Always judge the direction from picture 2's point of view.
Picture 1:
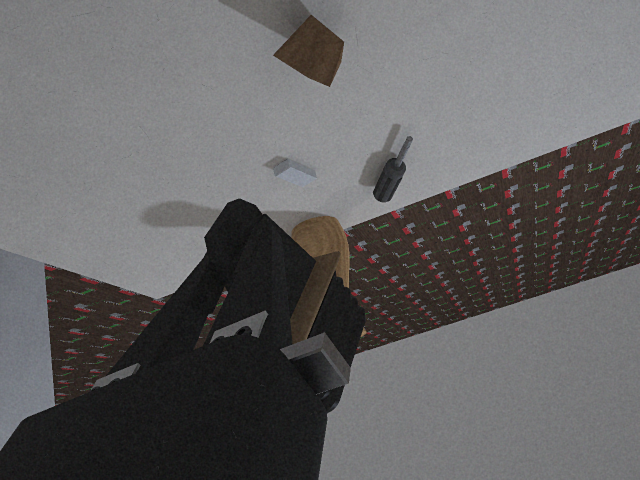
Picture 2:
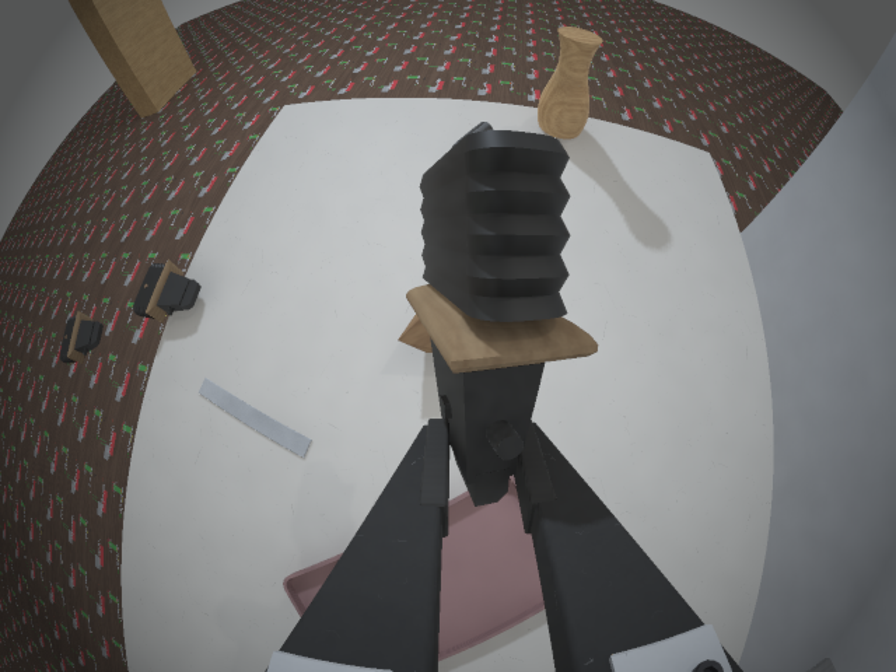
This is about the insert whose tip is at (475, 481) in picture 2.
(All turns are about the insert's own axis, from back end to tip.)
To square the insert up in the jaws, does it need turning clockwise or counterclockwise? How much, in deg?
13.9° clockwise
